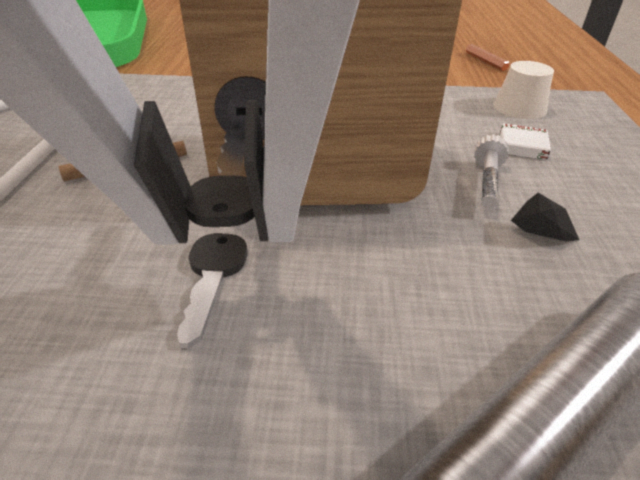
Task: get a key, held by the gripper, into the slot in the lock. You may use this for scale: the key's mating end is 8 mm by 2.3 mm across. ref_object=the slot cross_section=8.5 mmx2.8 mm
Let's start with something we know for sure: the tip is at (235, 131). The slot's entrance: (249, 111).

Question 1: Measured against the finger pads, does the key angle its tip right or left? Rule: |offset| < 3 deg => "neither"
neither
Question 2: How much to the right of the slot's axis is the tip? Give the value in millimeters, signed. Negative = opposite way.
-3.1
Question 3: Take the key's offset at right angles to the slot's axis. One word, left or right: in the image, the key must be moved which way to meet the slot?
right
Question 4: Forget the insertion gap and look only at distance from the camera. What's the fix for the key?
Move it toward the camera.
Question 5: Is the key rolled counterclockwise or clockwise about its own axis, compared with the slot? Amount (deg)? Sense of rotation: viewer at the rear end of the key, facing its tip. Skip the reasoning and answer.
0 deg
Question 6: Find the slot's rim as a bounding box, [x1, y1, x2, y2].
[235, 107, 262, 115]
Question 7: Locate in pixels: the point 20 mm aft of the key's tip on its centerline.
(230, 163)
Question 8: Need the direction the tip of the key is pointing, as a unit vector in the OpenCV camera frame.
[-0.05, -0.65, 0.76]
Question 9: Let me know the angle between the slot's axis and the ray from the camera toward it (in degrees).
25 deg
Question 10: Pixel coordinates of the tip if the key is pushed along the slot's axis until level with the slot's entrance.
(236, 128)
